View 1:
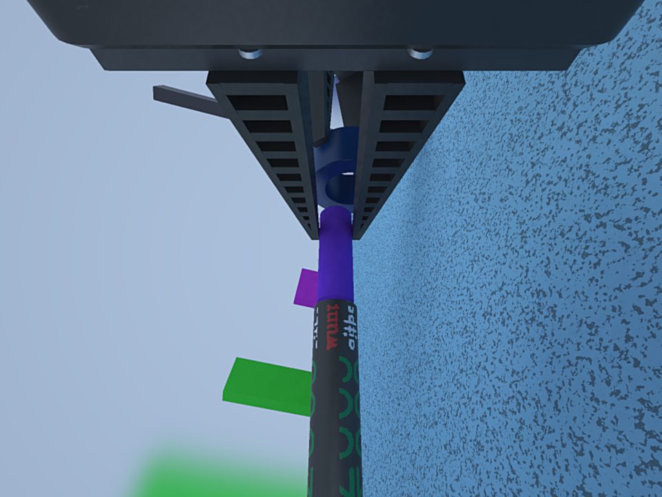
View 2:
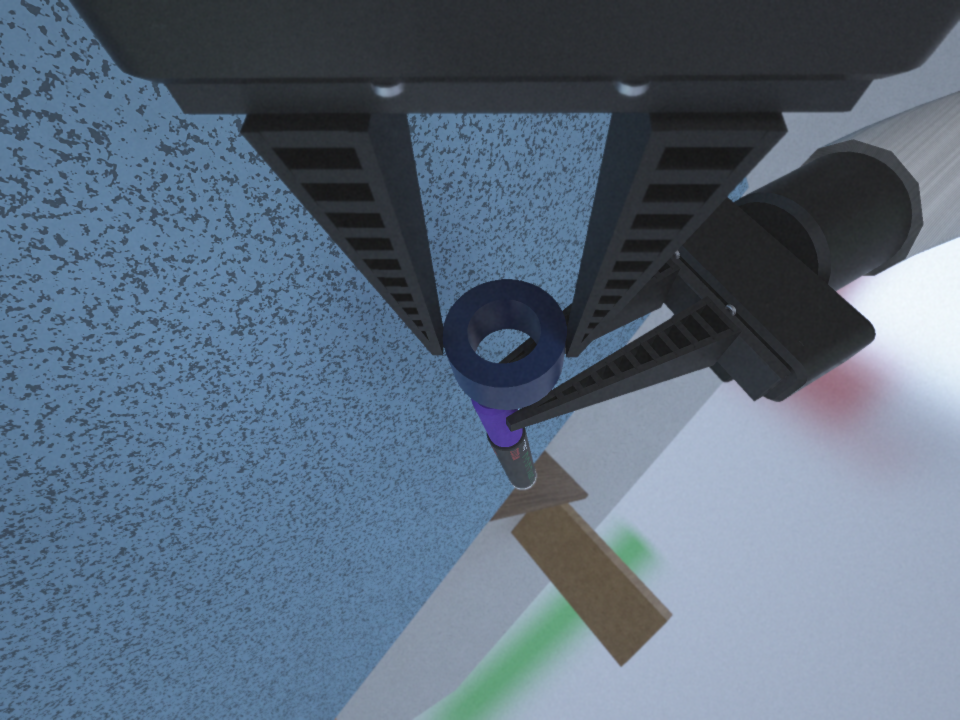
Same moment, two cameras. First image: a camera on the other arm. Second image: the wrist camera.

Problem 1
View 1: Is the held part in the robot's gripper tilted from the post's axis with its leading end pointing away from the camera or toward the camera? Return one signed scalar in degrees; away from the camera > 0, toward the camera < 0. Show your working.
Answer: Leading end at [349, 189]
20 mm back along its center line: [349, 159]
If it were straight, that would be at [349, 160]
The difference has a component of 1.6 px toward the camera
At about 1.45 px/mm, that's 1.6 / 1.45 = 1.1 mm
Its tail end leans asin(1.1 / 20) = 3° that way, so its leading end points away from the camera
So: 3

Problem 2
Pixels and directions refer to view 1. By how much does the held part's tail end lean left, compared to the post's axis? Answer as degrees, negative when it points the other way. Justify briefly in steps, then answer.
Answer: Leading end at [349, 189]
20 mm back along its center line: [349, 159]
If it were straight, that would be at [349, 160]
The difference has a component of 0.0 px right
At about 1.92 px/mm, that's 0.0 / 1.92 = 0.0 mm
Its tail end leans asin(0.0 / 20) = 0° that way
So: 0

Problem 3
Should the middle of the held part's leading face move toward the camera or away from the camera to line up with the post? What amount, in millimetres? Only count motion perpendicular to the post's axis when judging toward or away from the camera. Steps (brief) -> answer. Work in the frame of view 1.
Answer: View 1: leading end at [349, 189], post at [335, 213]
View 2: leading end at [507, 357], post at [491, 393]
Let g be the gap along the axis, d the offset away from view 1's camera, and s the offset to the right in view 1
s ≈ 7.3 mm
In view 1 it looks 11.3 mm out along the axis: 0.79 g - 0.61 d + 0.02 s = 11.3
In view 2 it looks 10.3 mm across the axis (right is positive): -0.99 d - 0.16 s = 10.3
Solving: g = 5.2 mm, d = -11.6 mm
So: Away, 11.6 mm
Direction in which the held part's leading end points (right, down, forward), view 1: [0.00, 0.89, -0.45]
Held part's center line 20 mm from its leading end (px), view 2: [503, 330]
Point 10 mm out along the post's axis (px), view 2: [487, 383]
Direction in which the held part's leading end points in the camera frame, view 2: [0.09, 0.42, 0.90]
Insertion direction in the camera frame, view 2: [0.14, 0.40, 0.91]
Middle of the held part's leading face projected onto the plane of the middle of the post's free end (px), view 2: [508, 363]
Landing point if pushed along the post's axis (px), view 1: [350, 198]

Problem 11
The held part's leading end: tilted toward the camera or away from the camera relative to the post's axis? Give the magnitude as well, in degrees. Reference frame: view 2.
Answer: Toward, 1°
